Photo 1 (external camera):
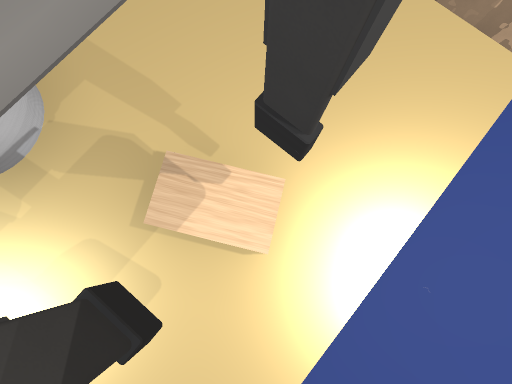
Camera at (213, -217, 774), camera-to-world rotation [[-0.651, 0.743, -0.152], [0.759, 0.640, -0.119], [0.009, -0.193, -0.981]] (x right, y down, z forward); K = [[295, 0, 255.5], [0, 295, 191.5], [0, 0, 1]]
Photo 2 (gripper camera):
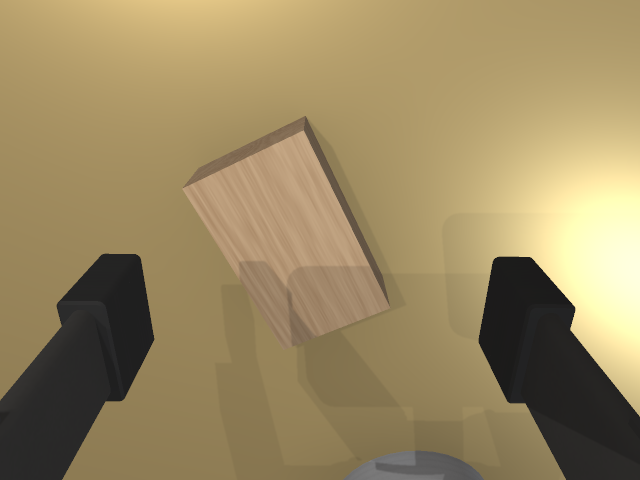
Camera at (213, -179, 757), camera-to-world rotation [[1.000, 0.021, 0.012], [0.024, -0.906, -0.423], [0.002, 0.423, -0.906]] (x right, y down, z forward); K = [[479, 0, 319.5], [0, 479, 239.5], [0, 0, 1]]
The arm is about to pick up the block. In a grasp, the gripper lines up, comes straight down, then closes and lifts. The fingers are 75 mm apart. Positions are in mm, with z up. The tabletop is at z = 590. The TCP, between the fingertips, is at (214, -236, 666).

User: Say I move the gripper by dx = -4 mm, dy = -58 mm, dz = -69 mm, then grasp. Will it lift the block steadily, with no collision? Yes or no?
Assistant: No
